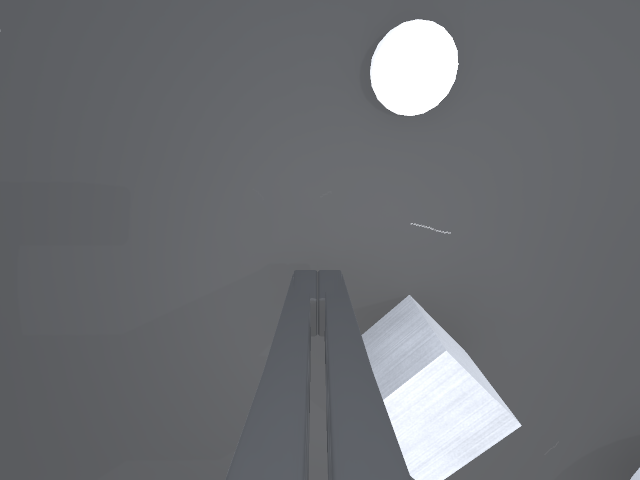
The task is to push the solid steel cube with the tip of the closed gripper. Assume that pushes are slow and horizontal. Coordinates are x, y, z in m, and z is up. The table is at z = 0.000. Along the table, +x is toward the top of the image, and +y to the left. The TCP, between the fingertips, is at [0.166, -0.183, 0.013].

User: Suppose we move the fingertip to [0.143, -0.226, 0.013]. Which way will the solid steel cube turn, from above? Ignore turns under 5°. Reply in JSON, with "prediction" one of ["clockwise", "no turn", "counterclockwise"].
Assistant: {"prediction": "clockwise"}
